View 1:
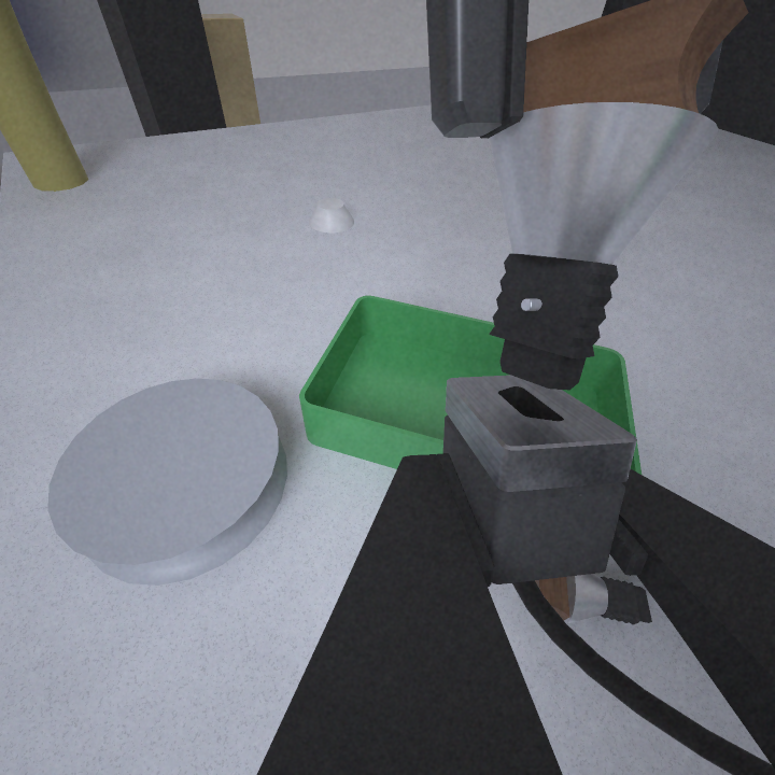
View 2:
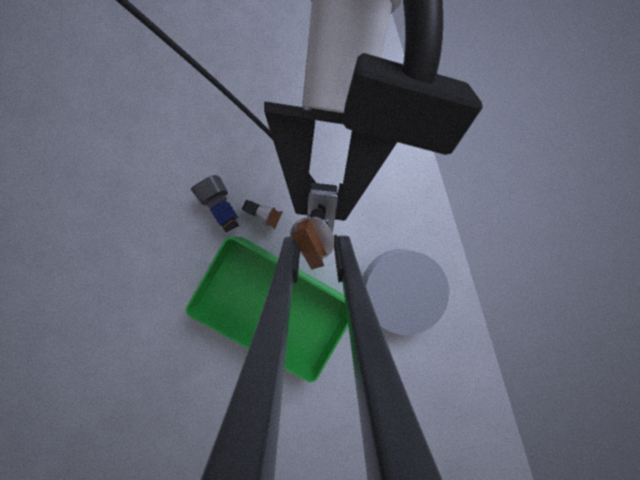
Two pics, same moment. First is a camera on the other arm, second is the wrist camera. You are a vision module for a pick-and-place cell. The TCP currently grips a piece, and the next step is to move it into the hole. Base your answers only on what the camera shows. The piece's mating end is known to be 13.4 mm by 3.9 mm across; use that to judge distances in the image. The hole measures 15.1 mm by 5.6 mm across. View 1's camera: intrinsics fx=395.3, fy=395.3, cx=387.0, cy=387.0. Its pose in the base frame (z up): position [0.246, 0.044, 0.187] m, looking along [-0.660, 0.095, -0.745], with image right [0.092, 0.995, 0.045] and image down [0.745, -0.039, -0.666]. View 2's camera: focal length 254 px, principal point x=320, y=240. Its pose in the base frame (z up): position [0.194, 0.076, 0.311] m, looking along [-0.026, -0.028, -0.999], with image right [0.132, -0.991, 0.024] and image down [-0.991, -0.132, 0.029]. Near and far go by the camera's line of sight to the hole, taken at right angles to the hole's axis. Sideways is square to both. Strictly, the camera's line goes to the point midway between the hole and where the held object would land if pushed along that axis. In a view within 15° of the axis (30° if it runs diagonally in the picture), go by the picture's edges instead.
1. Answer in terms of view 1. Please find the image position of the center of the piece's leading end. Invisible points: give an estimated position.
x=530, y=378
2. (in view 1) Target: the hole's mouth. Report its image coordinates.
x=525, y=402
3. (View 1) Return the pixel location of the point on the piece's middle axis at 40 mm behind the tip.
x=606, y=73
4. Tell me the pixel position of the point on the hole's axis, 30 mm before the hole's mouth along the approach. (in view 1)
x=551, y=199
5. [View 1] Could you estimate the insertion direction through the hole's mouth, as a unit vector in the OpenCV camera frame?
[0.00, 0.94, 0.34]
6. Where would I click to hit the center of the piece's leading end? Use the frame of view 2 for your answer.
x=321, y=215
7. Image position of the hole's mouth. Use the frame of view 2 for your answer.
x=321, y=214
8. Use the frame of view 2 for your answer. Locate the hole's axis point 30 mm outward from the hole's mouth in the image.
x=319, y=235
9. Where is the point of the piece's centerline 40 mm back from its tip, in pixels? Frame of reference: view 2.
x=309, y=245
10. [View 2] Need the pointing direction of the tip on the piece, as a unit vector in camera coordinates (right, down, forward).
[0.16, -0.48, 0.86]
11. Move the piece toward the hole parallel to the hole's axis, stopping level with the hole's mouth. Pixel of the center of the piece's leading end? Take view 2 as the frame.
x=321, y=213
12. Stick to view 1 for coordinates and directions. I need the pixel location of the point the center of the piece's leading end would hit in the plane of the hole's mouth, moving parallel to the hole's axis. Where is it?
x=526, y=404
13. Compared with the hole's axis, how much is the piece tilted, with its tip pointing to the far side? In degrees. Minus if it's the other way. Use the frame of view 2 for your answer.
0
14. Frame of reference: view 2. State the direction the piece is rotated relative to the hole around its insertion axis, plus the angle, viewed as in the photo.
counterclockwise, 31°
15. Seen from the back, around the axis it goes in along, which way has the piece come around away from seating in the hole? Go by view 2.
Counterclockwise
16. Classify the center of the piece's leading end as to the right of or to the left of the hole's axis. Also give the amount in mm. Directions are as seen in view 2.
0 mm
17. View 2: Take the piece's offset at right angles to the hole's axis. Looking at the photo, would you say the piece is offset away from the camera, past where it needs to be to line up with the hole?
No
